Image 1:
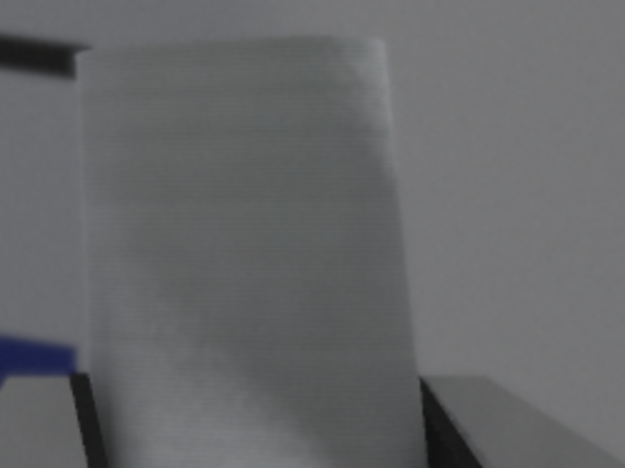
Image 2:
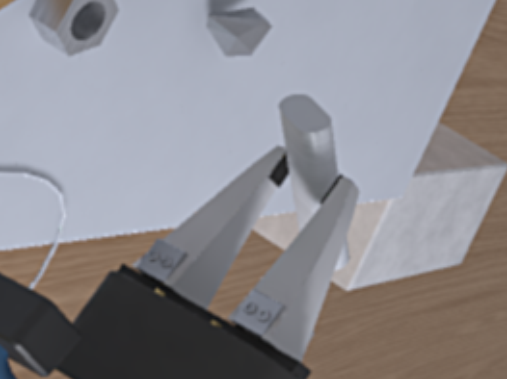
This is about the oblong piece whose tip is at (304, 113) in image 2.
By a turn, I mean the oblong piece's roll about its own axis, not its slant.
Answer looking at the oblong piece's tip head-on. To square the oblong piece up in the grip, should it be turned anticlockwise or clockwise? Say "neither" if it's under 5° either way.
anticlockwise
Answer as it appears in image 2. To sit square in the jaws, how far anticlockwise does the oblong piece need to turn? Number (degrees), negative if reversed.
18
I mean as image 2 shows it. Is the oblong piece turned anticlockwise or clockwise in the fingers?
clockwise
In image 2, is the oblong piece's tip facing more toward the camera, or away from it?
toward
